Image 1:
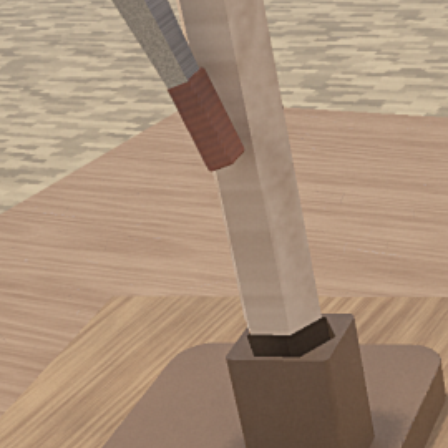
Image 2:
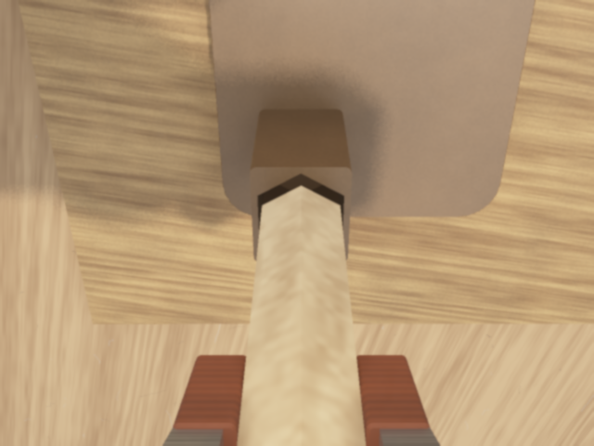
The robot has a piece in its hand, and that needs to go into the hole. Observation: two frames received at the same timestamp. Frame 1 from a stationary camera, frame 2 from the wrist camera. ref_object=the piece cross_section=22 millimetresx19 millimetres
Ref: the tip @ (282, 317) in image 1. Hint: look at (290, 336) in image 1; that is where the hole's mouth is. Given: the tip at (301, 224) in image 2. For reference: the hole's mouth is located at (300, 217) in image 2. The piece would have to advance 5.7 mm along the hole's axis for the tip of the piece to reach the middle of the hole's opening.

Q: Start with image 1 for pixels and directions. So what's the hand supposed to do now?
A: Move the piece 1.2 mm right. Then slide it straight in.
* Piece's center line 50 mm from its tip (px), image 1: (246, 137)
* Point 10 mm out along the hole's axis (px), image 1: (284, 302)
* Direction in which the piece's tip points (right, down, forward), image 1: [0.14, 0.86, 0.49]
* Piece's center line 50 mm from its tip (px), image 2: (301, 371)
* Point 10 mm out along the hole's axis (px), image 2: (300, 238)
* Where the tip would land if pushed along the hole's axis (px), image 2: (301, 212)
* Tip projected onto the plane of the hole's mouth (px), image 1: (286, 336)
